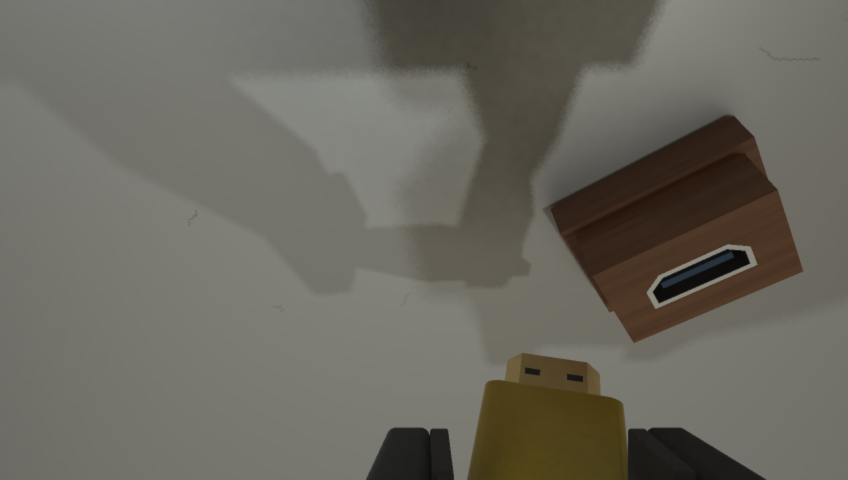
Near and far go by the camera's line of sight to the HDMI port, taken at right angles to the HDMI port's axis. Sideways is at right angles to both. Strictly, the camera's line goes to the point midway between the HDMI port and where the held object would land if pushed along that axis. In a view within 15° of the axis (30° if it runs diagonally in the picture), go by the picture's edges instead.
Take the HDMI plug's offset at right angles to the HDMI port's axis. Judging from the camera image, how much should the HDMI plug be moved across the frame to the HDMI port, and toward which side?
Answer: 25.7 mm toward the right
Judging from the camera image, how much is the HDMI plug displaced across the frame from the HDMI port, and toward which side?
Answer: 25.7 mm toward the left
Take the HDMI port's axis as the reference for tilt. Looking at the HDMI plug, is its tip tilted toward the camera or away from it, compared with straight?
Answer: away
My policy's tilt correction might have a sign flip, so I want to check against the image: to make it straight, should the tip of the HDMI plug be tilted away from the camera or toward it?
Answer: The tip should be tilted toward the camera.
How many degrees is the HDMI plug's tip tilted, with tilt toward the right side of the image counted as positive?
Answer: 9°
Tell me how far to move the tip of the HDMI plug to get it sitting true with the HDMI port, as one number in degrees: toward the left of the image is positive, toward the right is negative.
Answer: 9°
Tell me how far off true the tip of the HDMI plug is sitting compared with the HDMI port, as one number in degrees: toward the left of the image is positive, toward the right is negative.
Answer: -9°
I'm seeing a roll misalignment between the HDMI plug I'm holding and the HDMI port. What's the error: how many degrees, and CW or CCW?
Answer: 32° CW
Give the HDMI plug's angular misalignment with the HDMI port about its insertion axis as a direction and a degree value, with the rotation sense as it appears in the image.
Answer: clockwise 32 deg
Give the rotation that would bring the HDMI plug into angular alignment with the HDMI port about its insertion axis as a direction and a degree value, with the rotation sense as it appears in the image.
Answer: anticlockwise 32 deg
